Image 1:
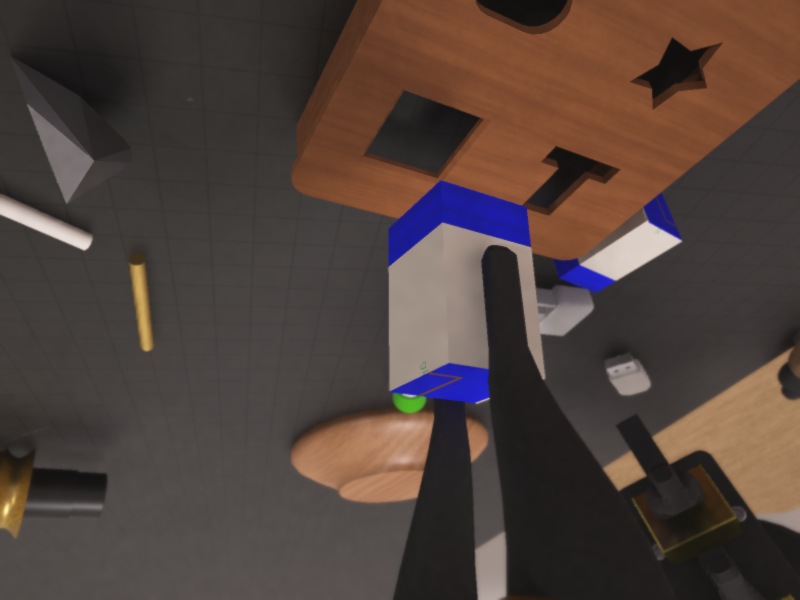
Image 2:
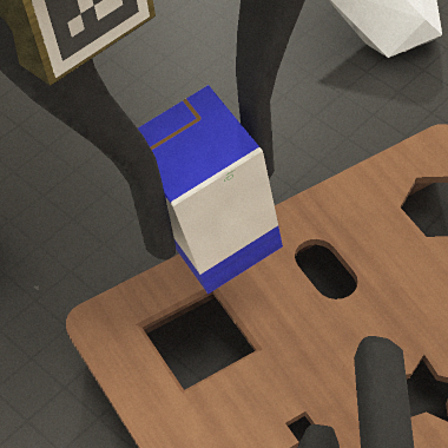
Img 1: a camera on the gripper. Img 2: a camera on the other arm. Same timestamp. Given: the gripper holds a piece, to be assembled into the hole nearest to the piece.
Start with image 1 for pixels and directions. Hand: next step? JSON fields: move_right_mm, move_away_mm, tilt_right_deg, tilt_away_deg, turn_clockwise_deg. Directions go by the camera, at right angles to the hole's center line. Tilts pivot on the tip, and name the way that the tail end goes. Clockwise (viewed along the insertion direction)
{"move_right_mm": -3.5, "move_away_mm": 7.8, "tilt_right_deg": 7, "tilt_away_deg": -8, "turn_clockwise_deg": -1}
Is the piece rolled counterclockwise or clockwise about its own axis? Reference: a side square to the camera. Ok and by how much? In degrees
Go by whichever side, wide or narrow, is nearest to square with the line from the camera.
Clockwise, 35°
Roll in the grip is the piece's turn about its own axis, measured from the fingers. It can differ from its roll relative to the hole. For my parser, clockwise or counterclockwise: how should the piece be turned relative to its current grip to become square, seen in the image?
counterclockwise
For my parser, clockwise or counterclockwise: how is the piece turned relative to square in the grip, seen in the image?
clockwise
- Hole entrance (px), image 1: (422, 141)
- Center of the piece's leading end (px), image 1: (455, 217)
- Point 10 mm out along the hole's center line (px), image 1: (429, 175)
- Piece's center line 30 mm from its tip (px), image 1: (464, 379)
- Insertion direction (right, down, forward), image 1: [-0.11, -0.85, 0.52]
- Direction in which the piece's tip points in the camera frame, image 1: [-0.01, -0.92, 0.39]
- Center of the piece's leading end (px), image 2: (222, 240)
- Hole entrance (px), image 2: (198, 336)
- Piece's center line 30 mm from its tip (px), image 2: (192, 147)
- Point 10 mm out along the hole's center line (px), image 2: (196, 313)
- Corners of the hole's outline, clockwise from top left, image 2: (141, 325), (212, 288), (256, 348), (183, 388)
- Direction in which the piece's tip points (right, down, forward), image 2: [0.15, 0.36, 0.92]
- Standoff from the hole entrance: 28 mm
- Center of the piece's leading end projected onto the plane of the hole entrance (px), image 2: (224, 313)
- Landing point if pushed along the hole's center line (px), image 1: (434, 109)
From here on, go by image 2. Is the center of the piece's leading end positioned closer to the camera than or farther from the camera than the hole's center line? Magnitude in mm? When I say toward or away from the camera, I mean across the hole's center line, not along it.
Farther, 6 mm
